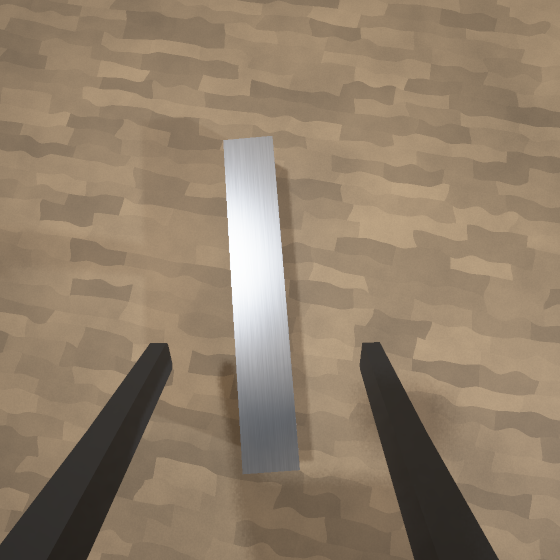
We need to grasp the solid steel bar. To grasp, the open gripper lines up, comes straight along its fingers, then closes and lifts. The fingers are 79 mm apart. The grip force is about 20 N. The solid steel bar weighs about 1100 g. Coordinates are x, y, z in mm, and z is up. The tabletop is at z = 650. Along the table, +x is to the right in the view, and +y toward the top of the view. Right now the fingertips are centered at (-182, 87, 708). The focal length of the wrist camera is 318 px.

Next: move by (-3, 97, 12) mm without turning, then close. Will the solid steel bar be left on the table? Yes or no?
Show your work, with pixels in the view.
Open fingertips: (165, 123) and (352, 119)
Their height above the table: 69 mm
Way in: clear.
Between the pads: nothing. They close 62 mm to the side of it.
Answer: Yes
